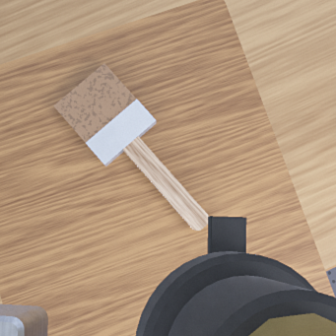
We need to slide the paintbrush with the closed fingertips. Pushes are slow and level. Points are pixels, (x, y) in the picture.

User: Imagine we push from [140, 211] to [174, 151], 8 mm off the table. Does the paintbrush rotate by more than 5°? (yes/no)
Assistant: yes
